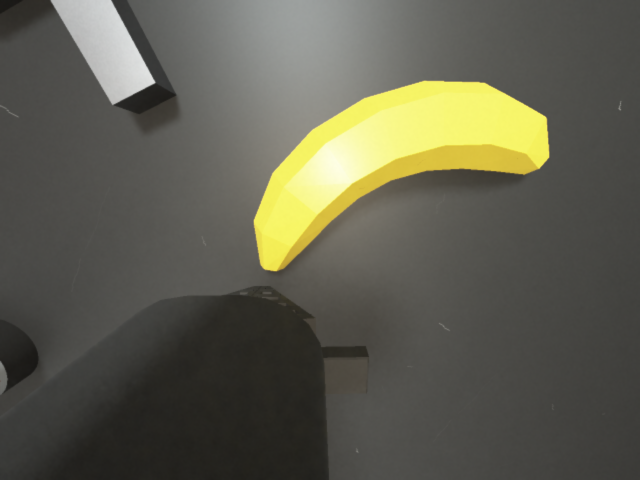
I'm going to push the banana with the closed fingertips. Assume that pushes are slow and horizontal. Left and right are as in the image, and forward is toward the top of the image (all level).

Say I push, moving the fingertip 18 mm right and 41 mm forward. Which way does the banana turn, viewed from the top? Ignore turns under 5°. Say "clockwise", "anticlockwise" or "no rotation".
clockwise
